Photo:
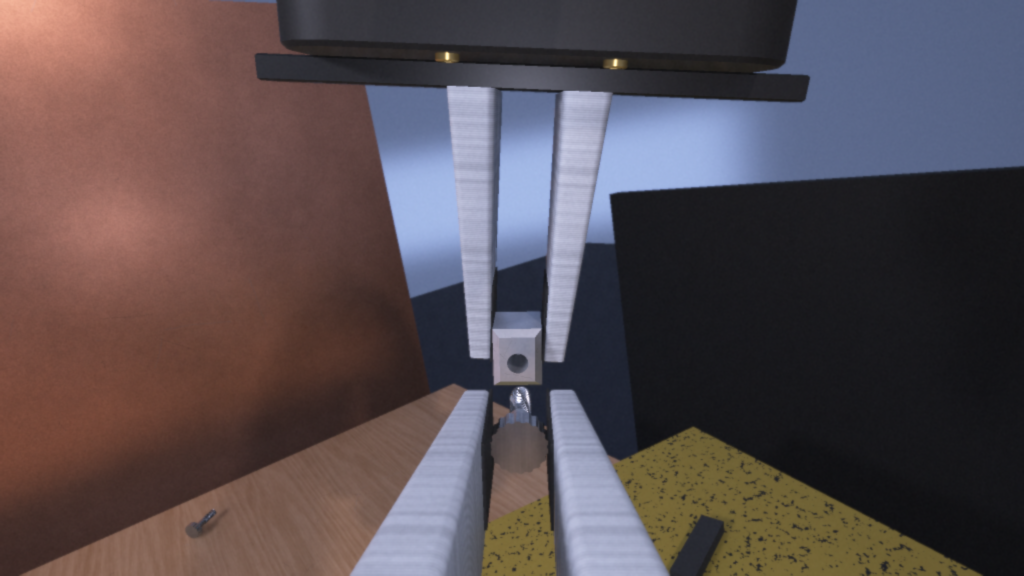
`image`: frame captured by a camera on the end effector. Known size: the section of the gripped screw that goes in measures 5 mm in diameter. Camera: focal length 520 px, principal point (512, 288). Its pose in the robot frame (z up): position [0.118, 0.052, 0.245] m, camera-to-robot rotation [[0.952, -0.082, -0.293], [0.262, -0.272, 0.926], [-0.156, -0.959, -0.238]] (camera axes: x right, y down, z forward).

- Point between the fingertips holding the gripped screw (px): (519, 425)
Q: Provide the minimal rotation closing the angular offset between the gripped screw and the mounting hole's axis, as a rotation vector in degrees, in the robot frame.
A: [0, 0, 0]
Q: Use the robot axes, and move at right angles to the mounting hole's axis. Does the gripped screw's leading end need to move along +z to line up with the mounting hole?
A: Yes
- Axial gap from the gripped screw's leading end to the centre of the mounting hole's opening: 11.5 mm
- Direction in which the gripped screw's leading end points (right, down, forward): [0.03, -0.25, 0.97]
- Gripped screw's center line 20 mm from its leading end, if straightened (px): (519, 439)
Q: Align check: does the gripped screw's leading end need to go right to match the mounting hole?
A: No
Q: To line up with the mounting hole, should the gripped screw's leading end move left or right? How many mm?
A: Left, 1.0 mm
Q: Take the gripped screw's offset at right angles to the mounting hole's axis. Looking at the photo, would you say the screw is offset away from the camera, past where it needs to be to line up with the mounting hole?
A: Yes
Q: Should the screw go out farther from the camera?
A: No
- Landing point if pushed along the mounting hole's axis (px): (521, 376)
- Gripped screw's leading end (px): (520, 395)
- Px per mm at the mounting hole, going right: 3.8
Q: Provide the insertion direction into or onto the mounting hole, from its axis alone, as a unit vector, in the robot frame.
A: [-0.24, 0.97, 0.01]
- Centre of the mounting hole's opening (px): (517, 363)
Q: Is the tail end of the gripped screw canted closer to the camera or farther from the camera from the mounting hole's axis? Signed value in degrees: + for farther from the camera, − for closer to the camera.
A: 0
